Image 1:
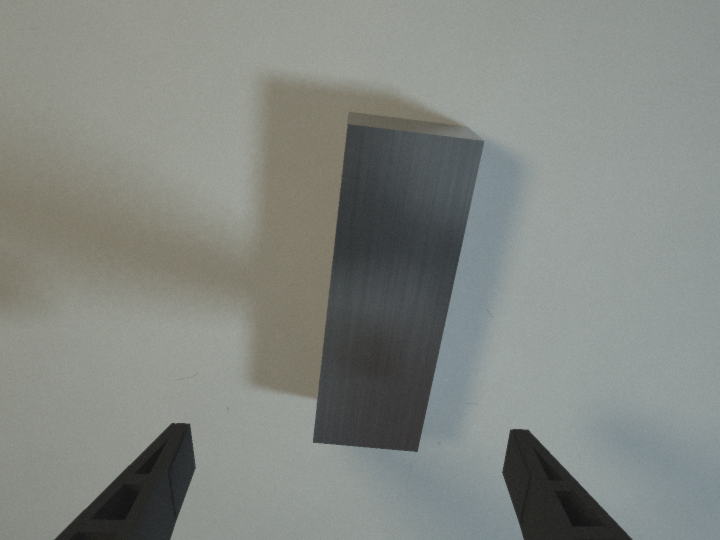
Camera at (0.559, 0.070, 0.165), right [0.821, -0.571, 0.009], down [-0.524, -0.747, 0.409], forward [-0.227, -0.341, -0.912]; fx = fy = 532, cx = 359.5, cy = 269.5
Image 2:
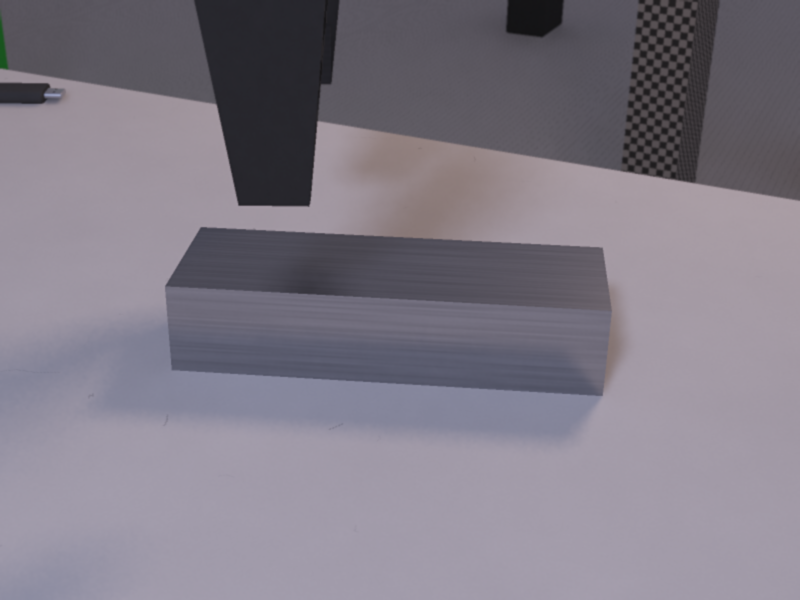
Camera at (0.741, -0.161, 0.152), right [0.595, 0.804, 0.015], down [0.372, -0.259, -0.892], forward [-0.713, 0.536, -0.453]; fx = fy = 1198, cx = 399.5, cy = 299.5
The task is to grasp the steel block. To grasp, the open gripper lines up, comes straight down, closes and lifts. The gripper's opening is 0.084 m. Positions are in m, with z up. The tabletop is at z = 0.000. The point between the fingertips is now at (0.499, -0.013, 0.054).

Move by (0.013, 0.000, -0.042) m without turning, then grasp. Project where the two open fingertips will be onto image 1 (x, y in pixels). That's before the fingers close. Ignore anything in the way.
(258, 338) and (508, 343)

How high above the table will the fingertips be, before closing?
0.012 m

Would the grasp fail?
No.
